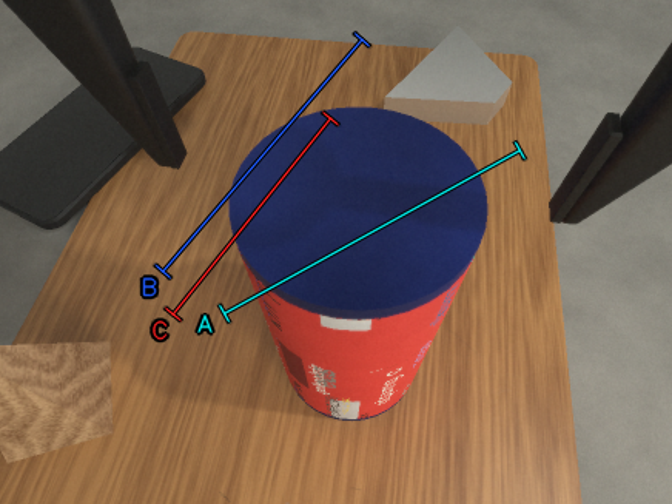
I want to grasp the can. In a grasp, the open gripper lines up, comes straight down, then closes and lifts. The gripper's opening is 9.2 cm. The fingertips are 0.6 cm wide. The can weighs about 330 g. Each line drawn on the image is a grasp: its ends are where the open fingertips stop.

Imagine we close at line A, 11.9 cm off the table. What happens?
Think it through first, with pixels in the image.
Open fingertips: [224, 313] and [519, 150]
Way in: clear.
The fingers overlap it by 0.3 cm from their tips.
Width at the pads: 6.3 cm
Once gripped, the pads press on it about 15° from head-on.
Weight: about 330 g
Center of mass: [352, 299], 1.0 cm horizontally from the middle of where it's gripped
The pads can hold that.
Answer: It's held firmly, and lifts cleanly.
